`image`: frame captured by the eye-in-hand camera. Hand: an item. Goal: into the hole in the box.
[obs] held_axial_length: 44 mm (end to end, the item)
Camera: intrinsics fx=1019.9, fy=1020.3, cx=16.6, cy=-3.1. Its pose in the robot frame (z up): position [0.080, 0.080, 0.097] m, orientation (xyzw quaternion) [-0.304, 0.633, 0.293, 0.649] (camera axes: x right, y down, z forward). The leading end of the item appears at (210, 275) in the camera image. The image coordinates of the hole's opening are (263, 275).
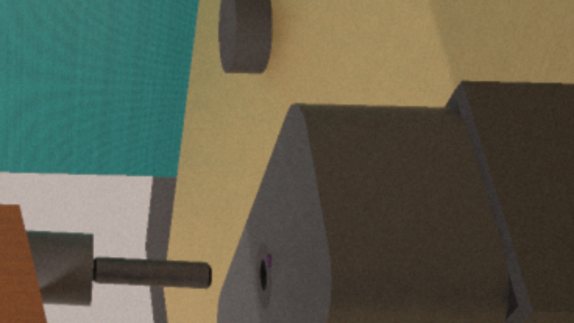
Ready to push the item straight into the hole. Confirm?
Yes. It's lined up and straight, so slide it straight in.
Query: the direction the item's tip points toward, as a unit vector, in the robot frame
[-0.03, -0.02, -1.00]
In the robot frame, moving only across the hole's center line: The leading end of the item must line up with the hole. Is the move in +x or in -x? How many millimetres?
+x, 0.3 mm
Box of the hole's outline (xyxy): [260, 259, 267, 291]
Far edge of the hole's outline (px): (260, 275)
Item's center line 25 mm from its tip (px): (46, 267)
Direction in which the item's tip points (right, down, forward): [1.00, 0.04, -0.05]
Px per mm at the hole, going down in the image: 6.8
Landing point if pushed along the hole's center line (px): (263, 277)
